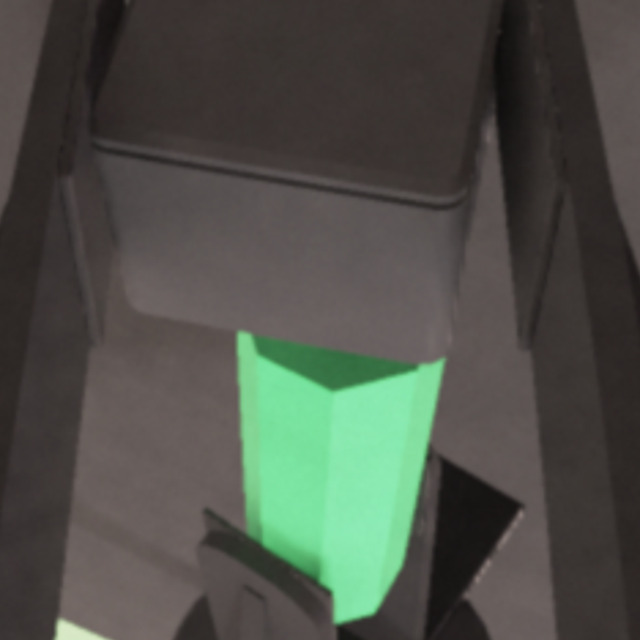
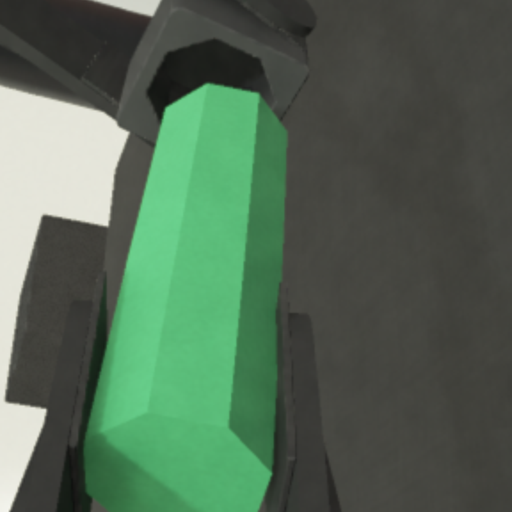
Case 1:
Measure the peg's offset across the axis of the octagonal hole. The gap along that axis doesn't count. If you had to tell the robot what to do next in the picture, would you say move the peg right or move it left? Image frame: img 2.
I'd say move it left.
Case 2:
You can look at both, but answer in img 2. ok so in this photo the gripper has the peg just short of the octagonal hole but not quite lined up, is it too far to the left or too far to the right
too far to the right
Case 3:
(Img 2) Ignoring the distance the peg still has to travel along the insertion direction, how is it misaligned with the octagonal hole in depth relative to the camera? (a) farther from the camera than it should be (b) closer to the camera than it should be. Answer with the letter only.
b
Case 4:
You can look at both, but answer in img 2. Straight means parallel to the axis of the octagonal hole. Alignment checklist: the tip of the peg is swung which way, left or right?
right
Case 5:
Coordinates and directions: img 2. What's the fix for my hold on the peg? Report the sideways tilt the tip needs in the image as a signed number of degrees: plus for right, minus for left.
-3°
